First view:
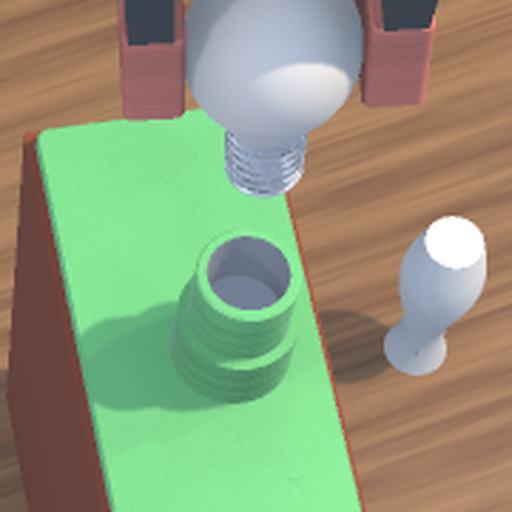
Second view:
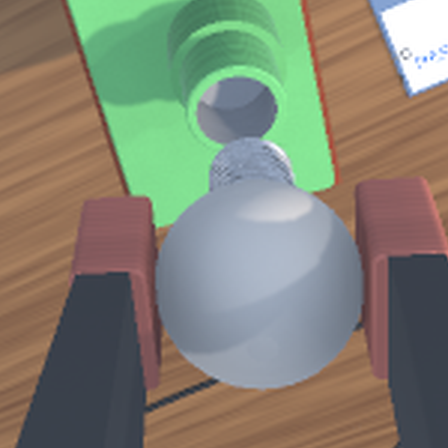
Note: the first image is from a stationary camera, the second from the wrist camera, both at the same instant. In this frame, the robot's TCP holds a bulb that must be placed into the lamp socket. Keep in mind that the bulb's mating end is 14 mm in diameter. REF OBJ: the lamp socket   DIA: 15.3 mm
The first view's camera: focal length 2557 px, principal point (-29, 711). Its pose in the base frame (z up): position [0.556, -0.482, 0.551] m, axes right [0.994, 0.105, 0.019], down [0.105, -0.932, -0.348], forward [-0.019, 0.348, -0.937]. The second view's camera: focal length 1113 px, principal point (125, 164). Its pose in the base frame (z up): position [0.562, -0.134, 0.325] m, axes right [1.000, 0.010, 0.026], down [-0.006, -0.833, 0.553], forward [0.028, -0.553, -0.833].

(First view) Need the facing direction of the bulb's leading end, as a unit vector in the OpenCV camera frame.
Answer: [0.06, 0.42, 0.91]

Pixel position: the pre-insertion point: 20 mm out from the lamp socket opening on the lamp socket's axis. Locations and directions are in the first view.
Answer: (262, 214)

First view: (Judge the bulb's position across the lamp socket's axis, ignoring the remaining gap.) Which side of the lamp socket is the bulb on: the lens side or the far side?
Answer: the far side

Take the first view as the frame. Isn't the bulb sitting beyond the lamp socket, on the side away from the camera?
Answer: Yes

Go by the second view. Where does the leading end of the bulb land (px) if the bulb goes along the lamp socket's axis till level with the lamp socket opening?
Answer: (232, 89)

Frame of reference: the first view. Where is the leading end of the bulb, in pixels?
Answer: (263, 166)

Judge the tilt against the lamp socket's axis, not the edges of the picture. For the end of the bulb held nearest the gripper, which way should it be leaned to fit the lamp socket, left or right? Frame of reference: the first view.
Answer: right

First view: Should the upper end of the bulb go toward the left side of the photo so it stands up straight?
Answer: No

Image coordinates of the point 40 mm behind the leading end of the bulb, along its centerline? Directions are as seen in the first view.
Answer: (274, 11)

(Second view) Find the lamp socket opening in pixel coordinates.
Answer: (236, 111)

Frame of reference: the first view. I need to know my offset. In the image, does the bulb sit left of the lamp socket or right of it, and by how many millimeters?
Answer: Left of it, 1.7 mm

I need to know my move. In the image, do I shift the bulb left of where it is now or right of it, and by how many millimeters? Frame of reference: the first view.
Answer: Right of it, 1.7 mm

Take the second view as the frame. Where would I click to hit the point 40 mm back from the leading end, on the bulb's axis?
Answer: (260, 321)

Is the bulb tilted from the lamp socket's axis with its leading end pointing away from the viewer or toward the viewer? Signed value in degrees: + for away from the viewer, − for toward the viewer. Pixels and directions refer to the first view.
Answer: -3

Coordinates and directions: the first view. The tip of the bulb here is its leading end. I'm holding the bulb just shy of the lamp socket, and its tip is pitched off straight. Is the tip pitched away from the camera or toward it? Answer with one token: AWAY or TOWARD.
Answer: TOWARD

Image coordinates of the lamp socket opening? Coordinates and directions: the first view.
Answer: (248, 273)

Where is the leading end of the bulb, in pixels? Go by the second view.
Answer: (250, 172)

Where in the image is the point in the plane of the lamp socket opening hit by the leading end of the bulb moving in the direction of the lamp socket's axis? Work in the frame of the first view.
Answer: (244, 249)

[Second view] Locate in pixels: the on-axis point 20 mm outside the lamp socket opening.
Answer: (249, 171)
